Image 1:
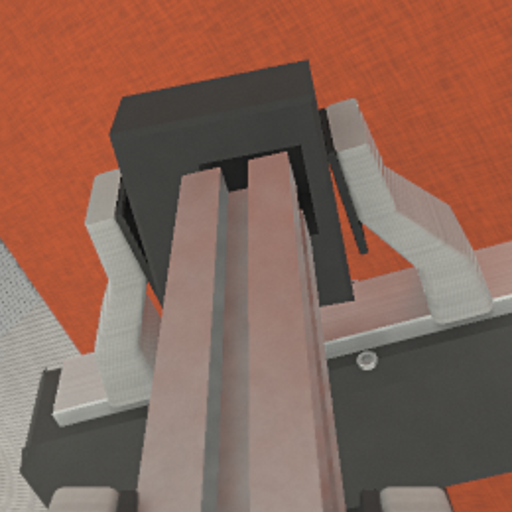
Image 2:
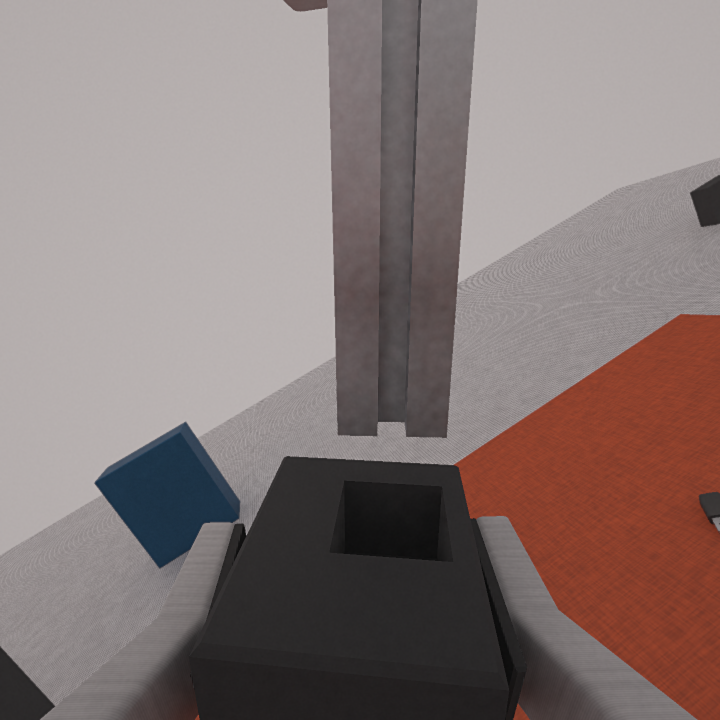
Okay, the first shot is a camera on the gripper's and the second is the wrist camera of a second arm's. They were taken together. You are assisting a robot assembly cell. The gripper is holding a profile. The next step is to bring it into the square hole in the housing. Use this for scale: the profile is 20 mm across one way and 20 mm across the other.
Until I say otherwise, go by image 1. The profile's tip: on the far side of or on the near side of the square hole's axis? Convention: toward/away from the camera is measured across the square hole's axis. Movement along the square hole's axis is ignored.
near side

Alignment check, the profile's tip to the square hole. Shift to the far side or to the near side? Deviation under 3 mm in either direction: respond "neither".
far side

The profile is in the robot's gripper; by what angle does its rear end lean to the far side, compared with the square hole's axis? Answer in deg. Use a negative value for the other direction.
1

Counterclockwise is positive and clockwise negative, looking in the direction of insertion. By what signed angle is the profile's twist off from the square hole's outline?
+3°

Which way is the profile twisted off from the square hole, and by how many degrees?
Counterclockwise, 3°
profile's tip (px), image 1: (247, 209)
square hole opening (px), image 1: (259, 199)
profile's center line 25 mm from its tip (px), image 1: (248, 286)
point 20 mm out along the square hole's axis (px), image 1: (261, 249)
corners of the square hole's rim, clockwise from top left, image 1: (198, 164), (300, 144), (318, 234), (221, 251)
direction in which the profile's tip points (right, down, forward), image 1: [0.00, -0.44, 0.90]
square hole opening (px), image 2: (391, 515)
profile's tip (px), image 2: (390, 411)
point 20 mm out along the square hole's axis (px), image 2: (394, 426)
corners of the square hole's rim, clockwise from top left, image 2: (344, 480), (442, 486), (453, 562), (329, 552)
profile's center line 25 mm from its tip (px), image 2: (393, 291)
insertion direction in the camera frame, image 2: [0.01, 0.95, 0.31]
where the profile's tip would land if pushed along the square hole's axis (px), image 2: (388, 489)
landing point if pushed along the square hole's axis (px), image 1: (247, 165)
